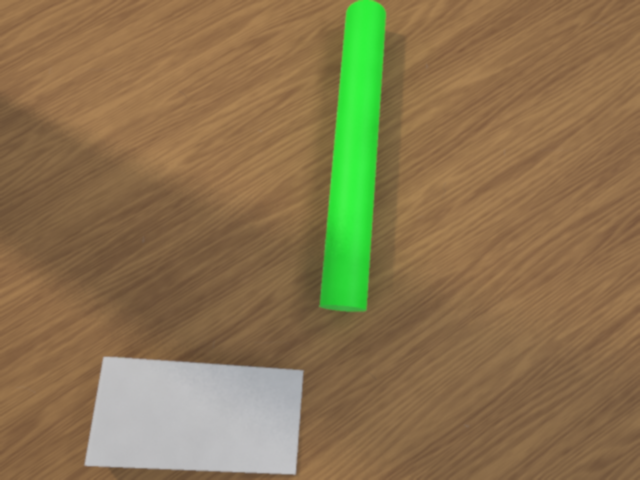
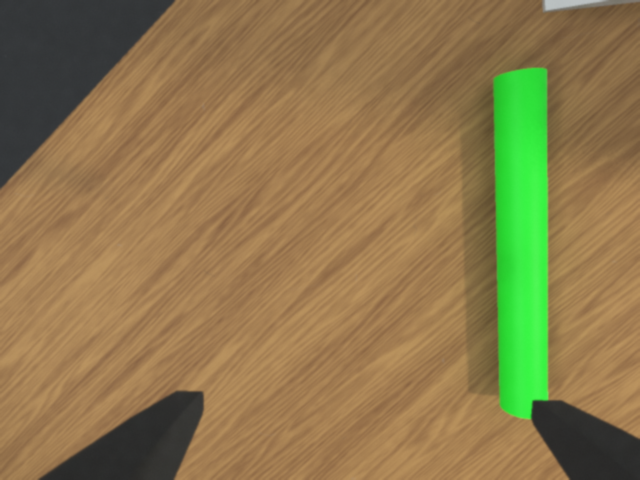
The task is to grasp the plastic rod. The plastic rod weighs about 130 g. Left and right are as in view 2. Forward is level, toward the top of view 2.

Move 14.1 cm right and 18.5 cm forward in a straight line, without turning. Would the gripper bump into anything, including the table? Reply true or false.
false
